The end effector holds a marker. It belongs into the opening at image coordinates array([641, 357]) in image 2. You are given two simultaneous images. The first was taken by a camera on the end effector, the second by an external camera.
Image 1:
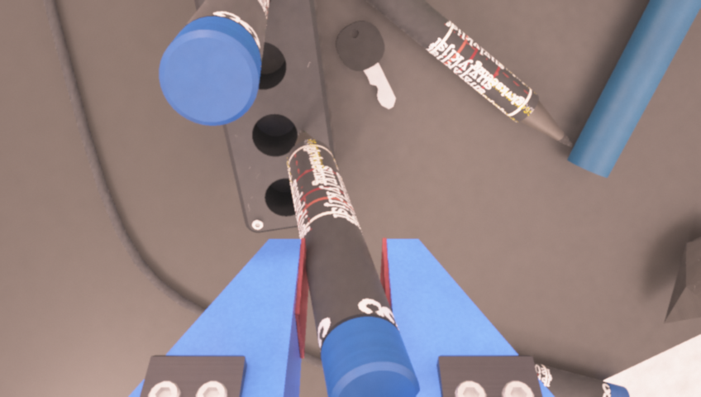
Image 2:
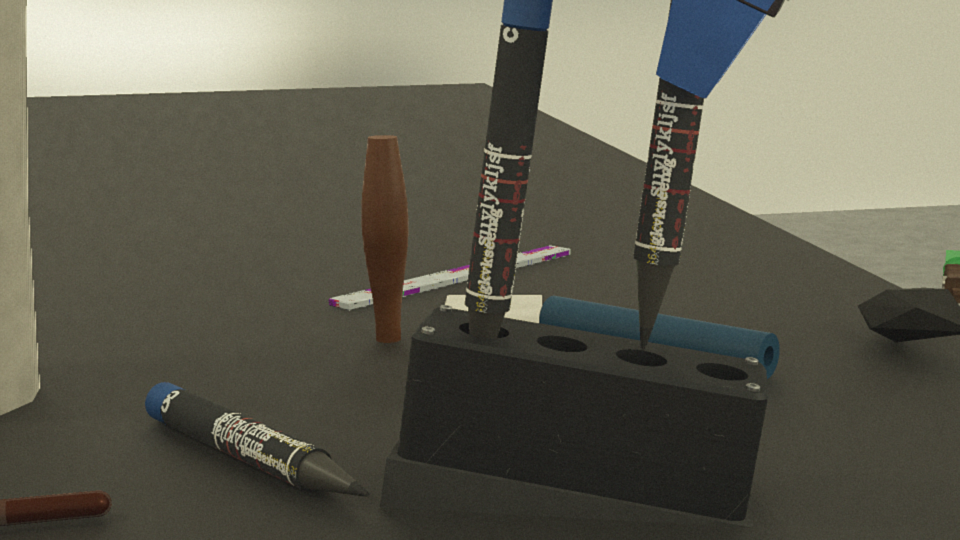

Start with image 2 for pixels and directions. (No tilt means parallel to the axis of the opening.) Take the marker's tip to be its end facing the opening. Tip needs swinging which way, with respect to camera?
Away from the camera.
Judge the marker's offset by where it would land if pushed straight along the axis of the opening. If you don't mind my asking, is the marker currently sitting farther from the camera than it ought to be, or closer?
farther
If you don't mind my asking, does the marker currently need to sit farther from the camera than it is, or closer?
closer
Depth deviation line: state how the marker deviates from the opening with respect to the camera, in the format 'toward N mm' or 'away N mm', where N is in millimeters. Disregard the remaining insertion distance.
away 10.8 mm
